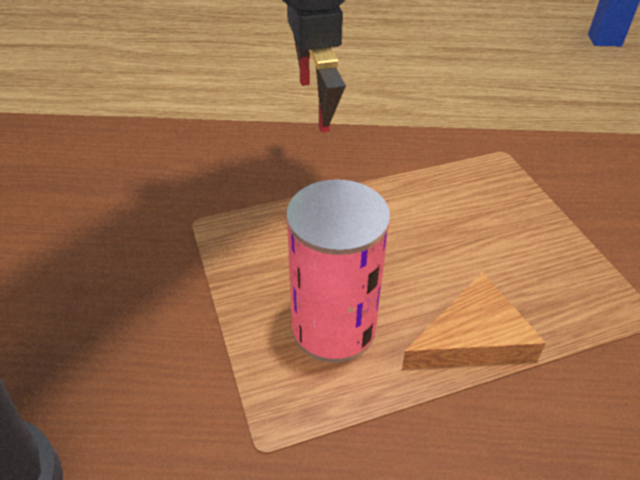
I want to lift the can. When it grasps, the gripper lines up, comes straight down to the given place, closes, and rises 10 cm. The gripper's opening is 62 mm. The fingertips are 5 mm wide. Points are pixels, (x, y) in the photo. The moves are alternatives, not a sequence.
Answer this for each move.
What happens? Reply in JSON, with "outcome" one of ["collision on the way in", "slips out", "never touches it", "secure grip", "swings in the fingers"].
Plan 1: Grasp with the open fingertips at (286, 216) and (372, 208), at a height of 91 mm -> {"outcome": "slips out"}
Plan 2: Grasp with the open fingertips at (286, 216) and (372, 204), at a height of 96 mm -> {"outcome": "slips out"}
